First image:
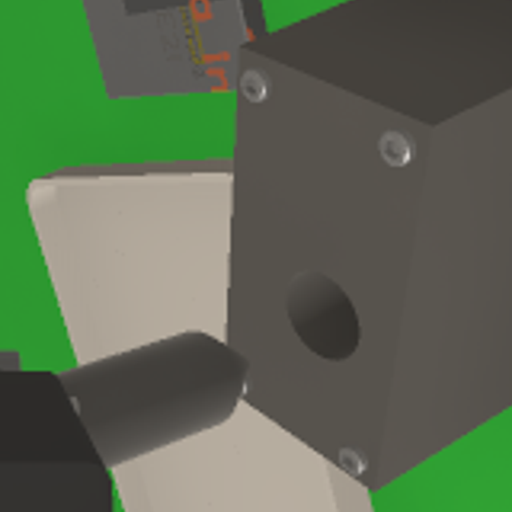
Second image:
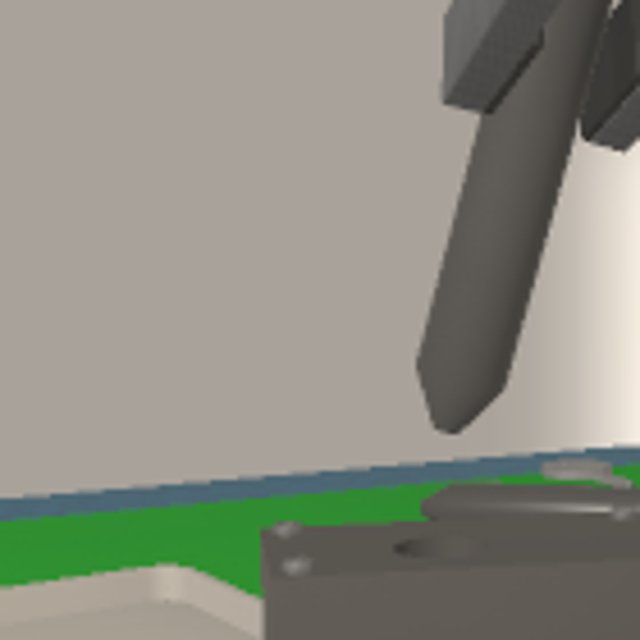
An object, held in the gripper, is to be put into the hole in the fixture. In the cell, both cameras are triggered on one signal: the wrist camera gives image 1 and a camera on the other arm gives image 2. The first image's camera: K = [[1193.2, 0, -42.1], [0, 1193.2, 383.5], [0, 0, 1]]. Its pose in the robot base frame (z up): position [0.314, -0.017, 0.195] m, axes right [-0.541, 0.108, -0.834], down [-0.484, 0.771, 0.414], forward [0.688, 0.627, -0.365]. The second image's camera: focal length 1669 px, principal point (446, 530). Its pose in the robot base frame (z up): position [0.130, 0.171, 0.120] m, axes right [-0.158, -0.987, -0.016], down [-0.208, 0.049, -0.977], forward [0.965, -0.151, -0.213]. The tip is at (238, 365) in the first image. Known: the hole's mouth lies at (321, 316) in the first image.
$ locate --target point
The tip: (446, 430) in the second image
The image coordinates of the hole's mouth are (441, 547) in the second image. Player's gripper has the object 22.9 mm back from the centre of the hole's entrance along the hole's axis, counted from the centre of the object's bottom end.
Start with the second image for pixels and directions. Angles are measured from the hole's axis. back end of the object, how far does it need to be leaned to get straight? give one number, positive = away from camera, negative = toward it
+3°

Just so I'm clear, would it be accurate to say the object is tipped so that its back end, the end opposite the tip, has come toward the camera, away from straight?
Yes

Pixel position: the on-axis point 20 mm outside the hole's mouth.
(440, 444)

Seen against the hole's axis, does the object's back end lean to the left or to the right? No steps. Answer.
right

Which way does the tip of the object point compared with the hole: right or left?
Left

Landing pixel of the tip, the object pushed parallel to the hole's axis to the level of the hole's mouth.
(447, 549)

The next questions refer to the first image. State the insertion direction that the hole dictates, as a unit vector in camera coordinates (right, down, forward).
[0.83, -0.41, 0.37]

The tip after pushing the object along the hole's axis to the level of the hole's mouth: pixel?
(328, 316)

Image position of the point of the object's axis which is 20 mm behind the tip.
(163, 391)
